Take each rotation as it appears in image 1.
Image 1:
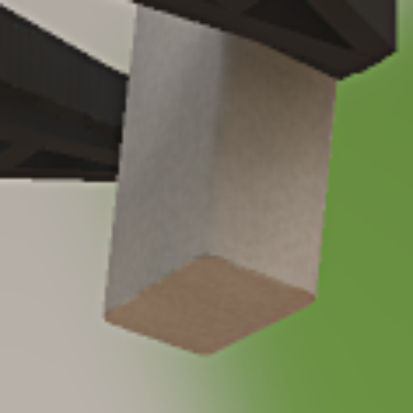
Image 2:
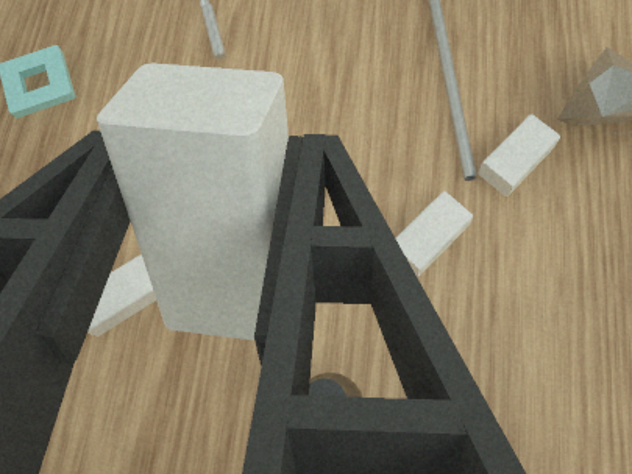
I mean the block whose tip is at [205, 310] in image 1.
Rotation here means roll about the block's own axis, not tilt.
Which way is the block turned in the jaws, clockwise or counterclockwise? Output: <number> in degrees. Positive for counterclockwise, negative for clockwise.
7
